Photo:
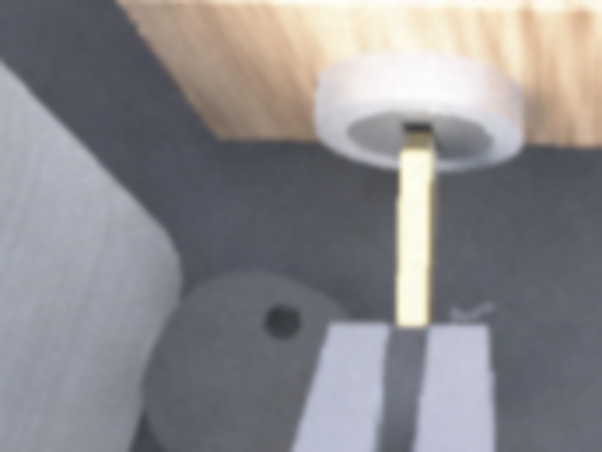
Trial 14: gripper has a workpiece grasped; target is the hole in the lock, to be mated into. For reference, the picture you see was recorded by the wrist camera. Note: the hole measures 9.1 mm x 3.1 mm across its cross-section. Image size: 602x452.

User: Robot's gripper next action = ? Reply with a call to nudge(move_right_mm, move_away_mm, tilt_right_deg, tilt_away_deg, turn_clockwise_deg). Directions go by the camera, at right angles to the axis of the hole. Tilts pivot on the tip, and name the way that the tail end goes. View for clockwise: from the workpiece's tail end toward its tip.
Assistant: nudge(0.0, 0.0, 0, 0, 0)
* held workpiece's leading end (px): [420, 138]
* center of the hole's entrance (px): [420, 136]
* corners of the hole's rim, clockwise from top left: [399, 119], [432, 120], [440, 152], [410, 152]
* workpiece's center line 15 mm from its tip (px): [417, 286]

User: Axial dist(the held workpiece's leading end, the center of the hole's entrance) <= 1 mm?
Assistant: yes
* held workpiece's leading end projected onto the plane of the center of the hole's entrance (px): [420, 136]
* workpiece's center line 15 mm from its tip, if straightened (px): [418, 286]
